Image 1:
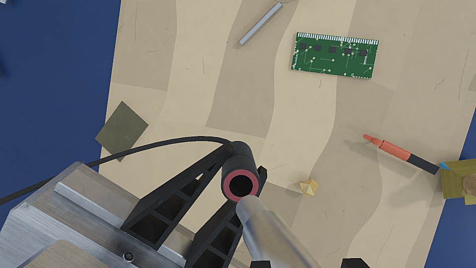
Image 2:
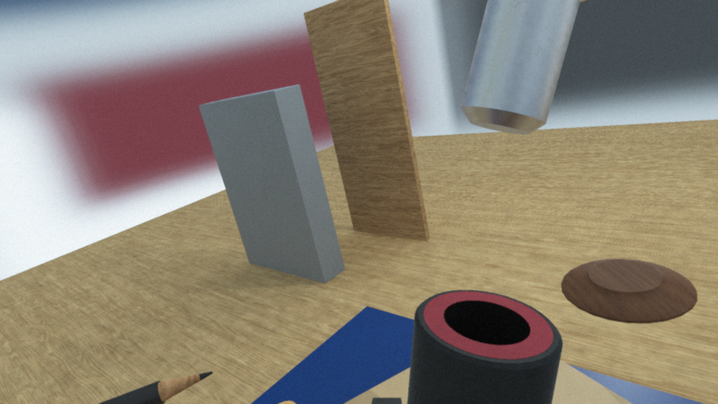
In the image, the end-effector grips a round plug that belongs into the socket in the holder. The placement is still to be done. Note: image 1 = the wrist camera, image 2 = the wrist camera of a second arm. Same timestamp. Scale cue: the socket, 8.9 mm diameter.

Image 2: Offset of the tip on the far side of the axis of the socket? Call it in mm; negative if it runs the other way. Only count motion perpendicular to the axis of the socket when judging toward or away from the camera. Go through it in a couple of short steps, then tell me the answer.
Image 2: tip at (498, 128), socket at (485, 321)
Image 1: tip at (247, 205), socket at (240, 186)
Let g be the gap along the axis, d the offset away from image 2's camera, and s the offset to the right in image 2
s ≈ -1.2 mm
In image 2 it looks 18.5 mm out along the axis: 0.88 g + 0.48 d + 0.01 s = 18.5
In image 1 it looks 1.4 mm across the axis (right is positive): 0.89 d + 0.46 s = 1.4
Solving: g = 19.8 mm, d = 2.2 mm
So: 2.2

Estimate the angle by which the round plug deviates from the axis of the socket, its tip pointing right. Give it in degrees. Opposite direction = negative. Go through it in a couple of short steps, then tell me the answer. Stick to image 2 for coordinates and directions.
Tip at (498, 128)
10 mm back along its center line: (526, 25)
If it were straight, that would be at (512, 19)
The difference has a component of 14.4 px right
At about 11.2 px/mm, that's 14.4 / 11.2 = 1.3 mm
Its back end leans asin(1.3 / 10) = 7° that way, so its tip points left
So: -7

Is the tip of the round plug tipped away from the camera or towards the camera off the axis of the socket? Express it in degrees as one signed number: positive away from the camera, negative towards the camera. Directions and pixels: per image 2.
-11
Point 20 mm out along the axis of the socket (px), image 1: (244, 212)
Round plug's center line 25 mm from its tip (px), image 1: (280, 257)
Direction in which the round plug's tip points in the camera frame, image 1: [-0.26, -0.22, 0.94]
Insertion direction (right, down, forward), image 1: [-0.04, -0.22, 0.97]
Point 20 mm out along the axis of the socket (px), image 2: (511, 131)
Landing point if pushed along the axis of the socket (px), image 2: (476, 309)
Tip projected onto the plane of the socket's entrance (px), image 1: (244, 180)
